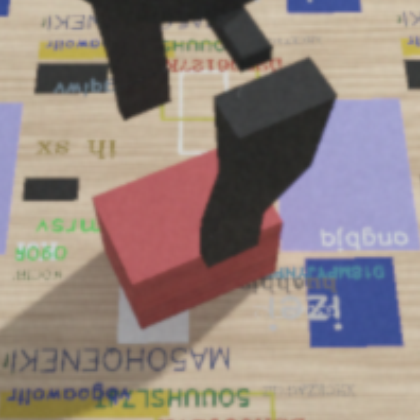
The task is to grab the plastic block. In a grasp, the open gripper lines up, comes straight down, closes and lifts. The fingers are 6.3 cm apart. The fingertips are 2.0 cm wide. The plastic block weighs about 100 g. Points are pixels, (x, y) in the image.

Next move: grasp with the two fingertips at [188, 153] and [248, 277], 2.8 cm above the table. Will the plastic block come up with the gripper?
Yes
